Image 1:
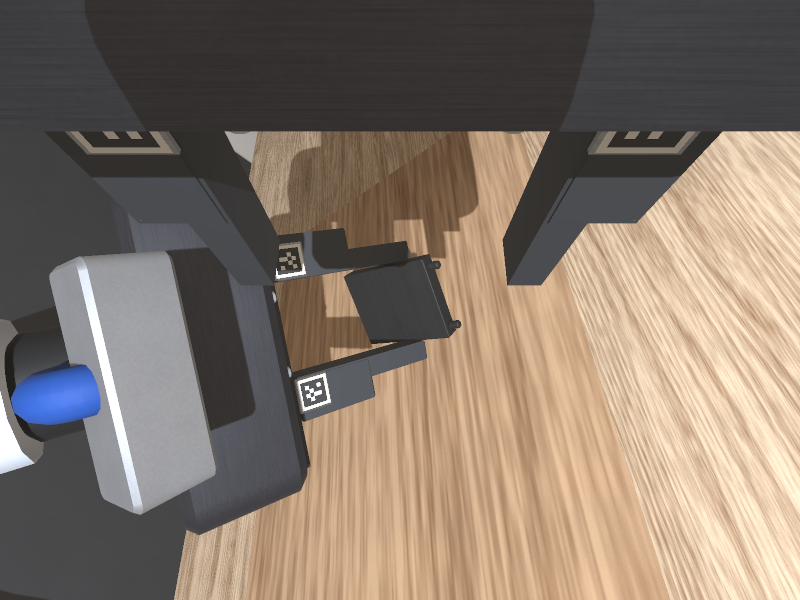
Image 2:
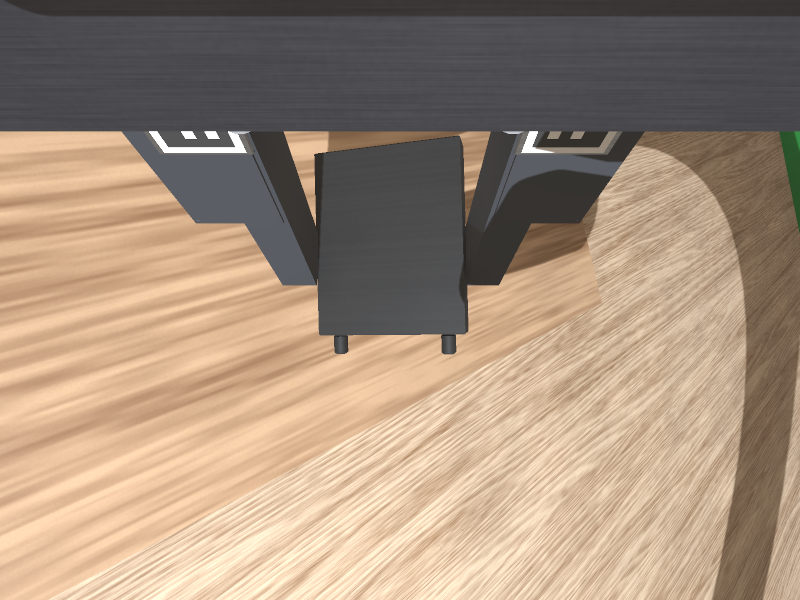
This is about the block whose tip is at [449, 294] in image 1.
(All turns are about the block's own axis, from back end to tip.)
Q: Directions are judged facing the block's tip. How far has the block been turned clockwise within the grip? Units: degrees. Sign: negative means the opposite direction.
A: -15
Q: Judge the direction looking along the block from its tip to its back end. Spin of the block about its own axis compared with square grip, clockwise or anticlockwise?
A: Anticlockwise
